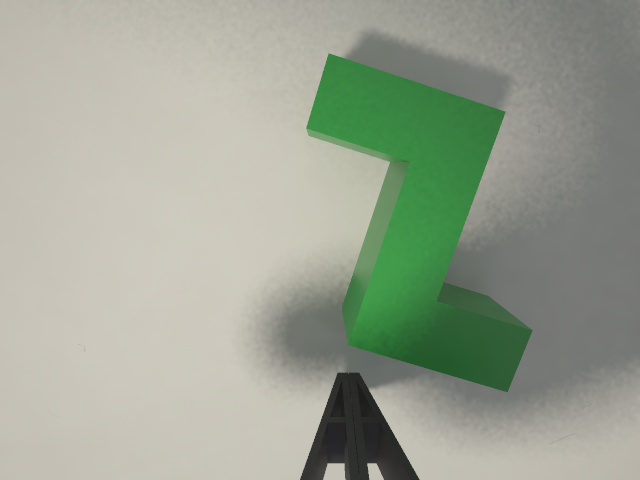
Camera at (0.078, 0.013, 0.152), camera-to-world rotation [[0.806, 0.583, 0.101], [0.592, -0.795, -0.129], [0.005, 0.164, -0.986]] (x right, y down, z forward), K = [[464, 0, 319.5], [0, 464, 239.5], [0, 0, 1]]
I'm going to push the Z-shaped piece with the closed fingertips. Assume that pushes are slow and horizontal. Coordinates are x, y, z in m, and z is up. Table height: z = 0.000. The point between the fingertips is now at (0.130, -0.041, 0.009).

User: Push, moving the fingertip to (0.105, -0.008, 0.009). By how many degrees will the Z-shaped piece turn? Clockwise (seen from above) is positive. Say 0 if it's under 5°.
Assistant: 15

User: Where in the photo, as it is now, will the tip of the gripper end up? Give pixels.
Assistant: (347, 266)

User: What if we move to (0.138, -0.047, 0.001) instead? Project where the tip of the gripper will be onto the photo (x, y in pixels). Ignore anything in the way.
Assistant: (355, 403)

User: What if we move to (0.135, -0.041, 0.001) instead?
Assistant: (357, 387)

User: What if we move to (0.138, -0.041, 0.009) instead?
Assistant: (367, 403)

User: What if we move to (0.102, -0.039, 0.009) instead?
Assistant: (283, 337)

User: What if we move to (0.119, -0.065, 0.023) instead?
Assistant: (275, 452)
